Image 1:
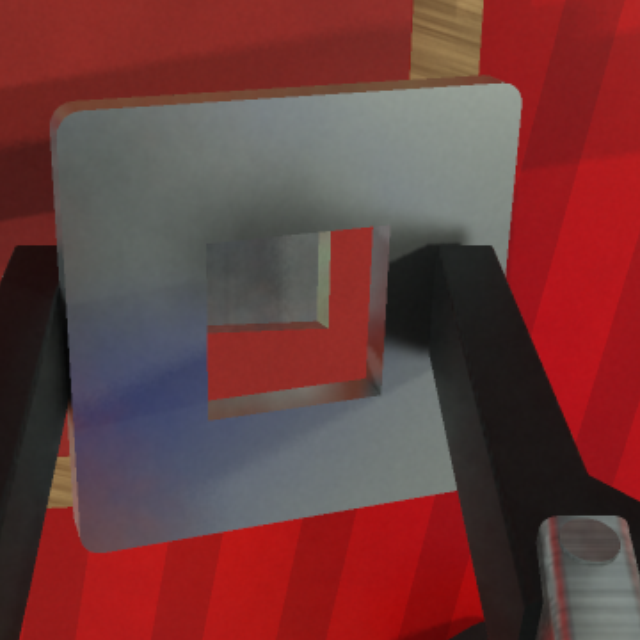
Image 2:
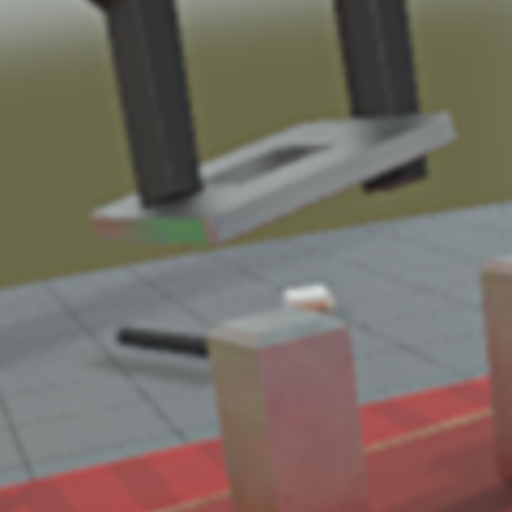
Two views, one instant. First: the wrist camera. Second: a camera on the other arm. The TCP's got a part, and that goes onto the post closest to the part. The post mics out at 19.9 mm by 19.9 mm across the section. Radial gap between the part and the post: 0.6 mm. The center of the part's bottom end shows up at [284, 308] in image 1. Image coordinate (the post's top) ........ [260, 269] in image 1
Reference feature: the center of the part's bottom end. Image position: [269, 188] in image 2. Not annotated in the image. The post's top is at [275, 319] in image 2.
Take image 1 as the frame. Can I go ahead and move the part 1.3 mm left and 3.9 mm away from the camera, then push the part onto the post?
No. Tilt the part's rear end 11° left and 5° towards the camera, pivoting on its leading end. Then make that move, and slide it straight on.
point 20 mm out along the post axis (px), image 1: [278, 324]
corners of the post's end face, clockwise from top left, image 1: [200, 214], [319, 211], [317, 321], [202, 325]
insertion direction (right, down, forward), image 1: [-0.11, -0.35, 0.93]
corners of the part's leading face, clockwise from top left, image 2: [94, 238], [310, 144], [461, 138], [215, 247]
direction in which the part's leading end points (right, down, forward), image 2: [0.30, 0.88, 0.37]
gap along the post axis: 25.0 mm
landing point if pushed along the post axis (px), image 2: [286, 322]
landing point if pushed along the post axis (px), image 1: [260, 240]
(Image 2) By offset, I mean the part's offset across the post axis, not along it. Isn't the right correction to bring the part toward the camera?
No
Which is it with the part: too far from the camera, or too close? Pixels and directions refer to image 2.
Too close to the camera, 3.6 mm.
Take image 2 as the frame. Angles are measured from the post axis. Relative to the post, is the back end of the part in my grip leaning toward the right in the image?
No
